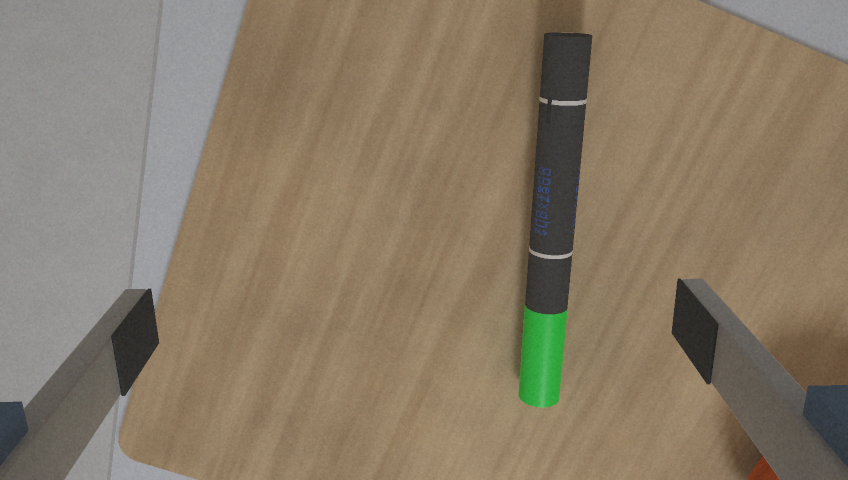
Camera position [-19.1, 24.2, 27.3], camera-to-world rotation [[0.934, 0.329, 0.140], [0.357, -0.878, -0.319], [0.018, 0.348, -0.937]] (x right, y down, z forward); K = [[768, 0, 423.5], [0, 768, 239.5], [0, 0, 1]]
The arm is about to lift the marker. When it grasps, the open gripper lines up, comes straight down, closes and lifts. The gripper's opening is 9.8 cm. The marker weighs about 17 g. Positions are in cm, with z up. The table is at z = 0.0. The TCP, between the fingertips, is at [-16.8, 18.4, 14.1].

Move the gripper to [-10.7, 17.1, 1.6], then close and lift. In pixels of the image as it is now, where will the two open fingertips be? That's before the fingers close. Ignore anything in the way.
[422, 243] and [695, 238]

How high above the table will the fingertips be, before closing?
1.6 cm

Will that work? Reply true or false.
false

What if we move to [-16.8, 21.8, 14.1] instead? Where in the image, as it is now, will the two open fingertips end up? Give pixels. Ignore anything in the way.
[206, 150] and [766, 141]

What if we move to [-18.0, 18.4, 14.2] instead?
[91, 296] and [617, 286]

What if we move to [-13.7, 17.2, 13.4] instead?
[301, 396] and [771, 386]

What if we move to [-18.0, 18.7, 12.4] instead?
[126, 246] and [602, 237]
